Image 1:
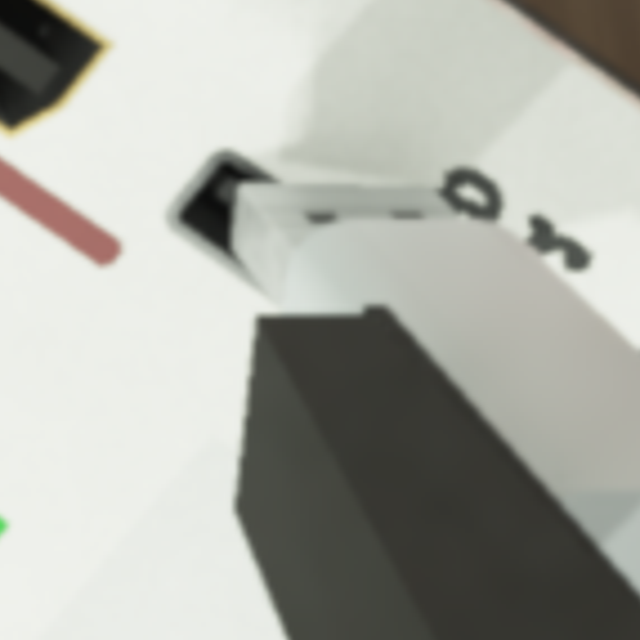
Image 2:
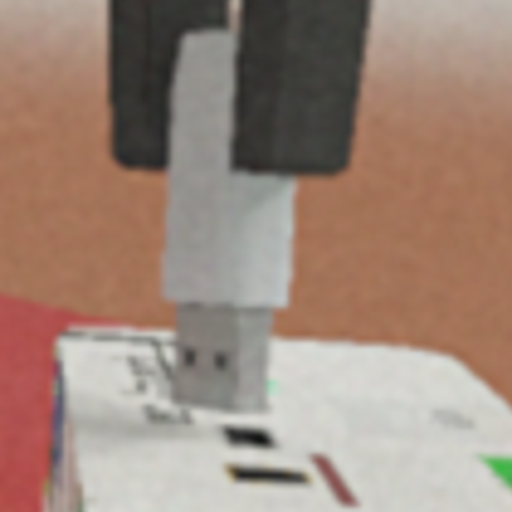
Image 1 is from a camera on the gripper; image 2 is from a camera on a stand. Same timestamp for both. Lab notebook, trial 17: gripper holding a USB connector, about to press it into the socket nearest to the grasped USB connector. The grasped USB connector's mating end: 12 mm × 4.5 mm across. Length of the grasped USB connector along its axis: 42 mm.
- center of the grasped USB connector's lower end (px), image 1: (328, 216)
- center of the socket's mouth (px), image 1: (277, 242)
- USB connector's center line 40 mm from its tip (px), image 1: (630, 550)
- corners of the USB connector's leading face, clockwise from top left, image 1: (237, 182), (428, 183), (419, 250), (229, 249)
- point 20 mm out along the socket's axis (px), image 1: (364, 368)
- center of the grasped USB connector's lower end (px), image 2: (218, 410)
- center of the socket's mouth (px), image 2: (248, 437)
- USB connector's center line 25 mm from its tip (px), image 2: (230, 188)
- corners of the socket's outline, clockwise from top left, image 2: (221, 425), (265, 428), (277, 449), (231, 446)
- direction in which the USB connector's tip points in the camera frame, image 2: [-0.06, 1.00, -0.03]
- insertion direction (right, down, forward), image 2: [-0.07, 0.99, 0.07]
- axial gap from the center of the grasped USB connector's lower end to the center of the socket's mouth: 2.7 mm
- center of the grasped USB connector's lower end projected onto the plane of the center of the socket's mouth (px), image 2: (216, 434)
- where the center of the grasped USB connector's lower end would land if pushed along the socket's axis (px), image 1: (317, 201)
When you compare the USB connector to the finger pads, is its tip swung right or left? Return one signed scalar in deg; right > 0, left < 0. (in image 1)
0.0
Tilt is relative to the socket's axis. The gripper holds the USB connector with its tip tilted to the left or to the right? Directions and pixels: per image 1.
The tip is tilted to the left.
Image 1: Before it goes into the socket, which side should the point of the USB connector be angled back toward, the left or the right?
It should be angled back toward the right.
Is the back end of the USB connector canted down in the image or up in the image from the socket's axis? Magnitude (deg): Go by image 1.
down, 3.0°
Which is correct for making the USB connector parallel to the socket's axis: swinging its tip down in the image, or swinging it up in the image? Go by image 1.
down
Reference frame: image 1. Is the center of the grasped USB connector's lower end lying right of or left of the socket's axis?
right
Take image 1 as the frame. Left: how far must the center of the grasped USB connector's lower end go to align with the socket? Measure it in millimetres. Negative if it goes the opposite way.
2.3
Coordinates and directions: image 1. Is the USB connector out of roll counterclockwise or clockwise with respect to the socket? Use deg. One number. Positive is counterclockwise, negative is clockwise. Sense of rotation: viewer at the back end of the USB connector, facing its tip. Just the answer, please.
33.8
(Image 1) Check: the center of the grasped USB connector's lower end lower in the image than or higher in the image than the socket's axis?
higher
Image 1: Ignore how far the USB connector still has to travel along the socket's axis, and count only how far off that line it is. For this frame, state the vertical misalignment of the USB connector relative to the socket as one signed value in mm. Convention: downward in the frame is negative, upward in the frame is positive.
+2.8 mm
